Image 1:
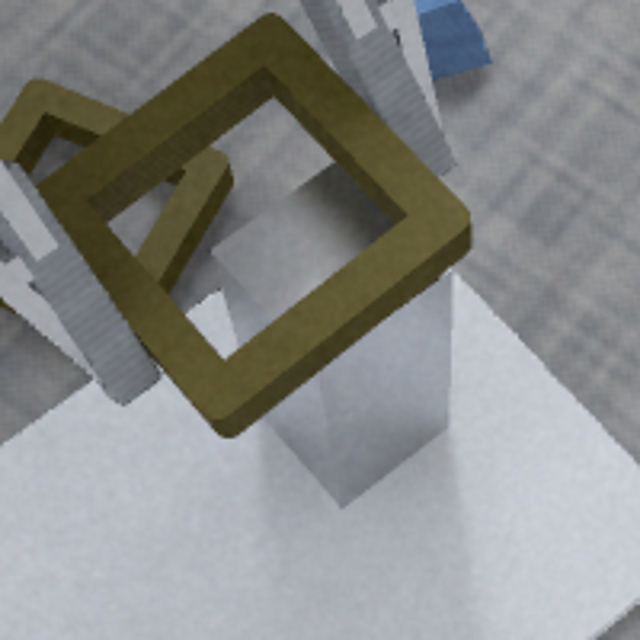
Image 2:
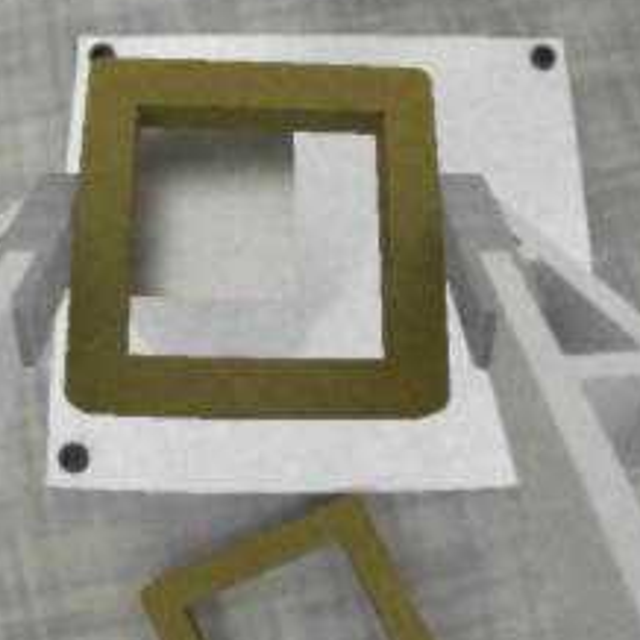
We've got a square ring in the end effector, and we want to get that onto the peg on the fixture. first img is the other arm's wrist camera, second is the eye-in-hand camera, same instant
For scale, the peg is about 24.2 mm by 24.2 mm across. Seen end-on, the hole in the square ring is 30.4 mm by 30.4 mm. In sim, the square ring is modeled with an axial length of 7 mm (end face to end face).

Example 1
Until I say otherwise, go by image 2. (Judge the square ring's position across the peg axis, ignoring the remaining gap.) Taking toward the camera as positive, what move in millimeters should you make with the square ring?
-8.0 mm
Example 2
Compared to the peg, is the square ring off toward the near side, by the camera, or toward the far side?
Toward the near side, 8.0 mm.
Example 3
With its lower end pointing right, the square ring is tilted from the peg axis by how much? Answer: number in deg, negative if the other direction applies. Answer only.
-4
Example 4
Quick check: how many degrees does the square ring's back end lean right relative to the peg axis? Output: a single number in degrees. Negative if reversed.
4
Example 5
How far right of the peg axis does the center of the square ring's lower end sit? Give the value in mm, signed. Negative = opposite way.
6.0
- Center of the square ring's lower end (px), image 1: (255,235)
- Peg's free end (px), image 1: (331,259)
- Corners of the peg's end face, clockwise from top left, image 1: (210,249), (345,154), (453,268), (317,370)
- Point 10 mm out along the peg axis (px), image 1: (326,220)
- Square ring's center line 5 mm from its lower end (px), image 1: (248,216)
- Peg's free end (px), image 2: (202,208)
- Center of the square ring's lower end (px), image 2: (257,244)
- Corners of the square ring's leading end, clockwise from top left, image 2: (95,82), (419,92), (436,419), (72,414)
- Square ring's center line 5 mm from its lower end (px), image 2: (259,232)
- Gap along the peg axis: 5.7 mm
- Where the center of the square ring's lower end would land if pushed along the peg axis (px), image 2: (258,257)
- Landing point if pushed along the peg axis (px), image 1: (260,257)
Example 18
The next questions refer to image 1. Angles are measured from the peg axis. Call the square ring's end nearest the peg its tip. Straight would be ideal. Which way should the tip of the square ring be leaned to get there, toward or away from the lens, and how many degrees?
Toward the lens, 2°
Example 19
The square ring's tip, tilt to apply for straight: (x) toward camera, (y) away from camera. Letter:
x
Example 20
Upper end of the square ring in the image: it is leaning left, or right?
left
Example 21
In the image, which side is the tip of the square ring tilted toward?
Right
